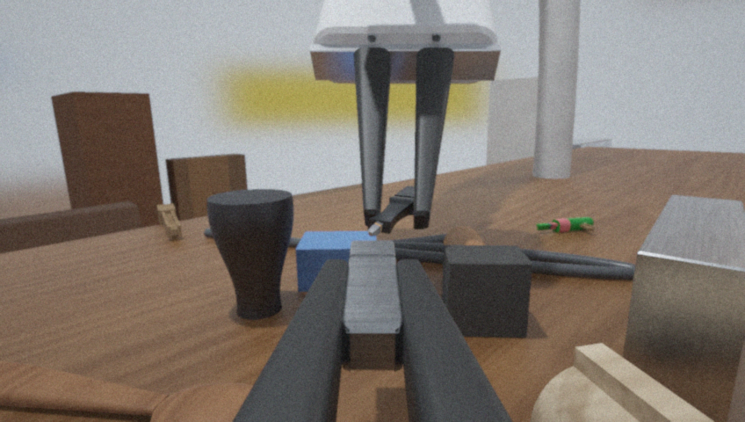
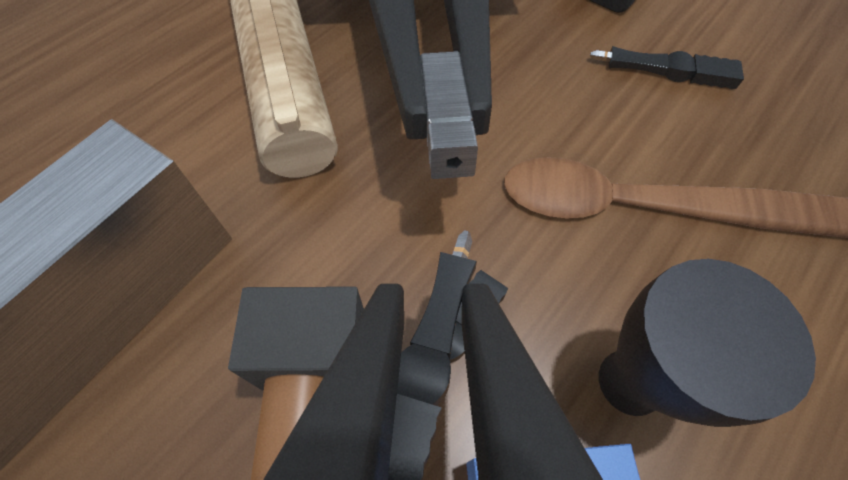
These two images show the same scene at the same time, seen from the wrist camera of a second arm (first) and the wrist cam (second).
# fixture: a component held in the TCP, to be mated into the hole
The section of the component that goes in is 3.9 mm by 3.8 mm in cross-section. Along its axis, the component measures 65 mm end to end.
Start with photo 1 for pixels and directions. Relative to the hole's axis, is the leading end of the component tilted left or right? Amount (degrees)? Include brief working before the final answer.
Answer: Leading end at (370, 233)
50 mm back along its center line: (409, 199)
If it were straight, that would be at (370, 194)
The difference has a component of 38.8 px right
At about 2.11 px/mm, that's 38.8 / 2.11 = 18.4 mm
Its rear end leans asin(18.4 / 50) = 22° that way, so its leading end points left
Answer: left, 22 deg

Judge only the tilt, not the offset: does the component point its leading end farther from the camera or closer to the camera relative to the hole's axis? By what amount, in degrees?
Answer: closer, 1 deg

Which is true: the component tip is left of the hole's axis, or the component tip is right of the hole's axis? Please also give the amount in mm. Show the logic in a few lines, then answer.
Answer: Leading end at (370, 233), hole at (372, 259)
Gap along the axis ≈ 23.6 mm
Pushed straight in, it lands at (369, 262)
Its miss has a component of 2.5 px left
Scale that way ≈ 3.23 px/mm
Offset = 2.5 / 3.23 = 0.8 mm
Answer: left, 0.8 mm

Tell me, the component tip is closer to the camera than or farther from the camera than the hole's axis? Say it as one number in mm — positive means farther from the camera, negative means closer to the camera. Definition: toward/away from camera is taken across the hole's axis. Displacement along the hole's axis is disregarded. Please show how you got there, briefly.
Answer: Photo 1: leading end at (370, 233), hole at (372, 259)
Photo 2: leading end at (466, 232), hole at (453, 163)
Let g be the gap along the axis, d the offset away from photo 1's camera, and s the offset to the right in photo 1
s ≈ -0.8 mm
In photo 1 it looks 9.3 mm out along the axis: 0.43 g - 0.9 d - 0.01 s = 9.3
In photo 2 it looks 18.2 mm out along the axis: 0.74 g + 0.66 d - 0.09 s = 18.2
Solving: g = 23.6 mm, d = 1.0 mm
Answer: 1.0
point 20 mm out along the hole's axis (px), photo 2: (462, 219)
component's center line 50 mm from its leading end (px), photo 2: (407, 426)
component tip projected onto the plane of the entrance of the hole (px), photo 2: (456, 165)
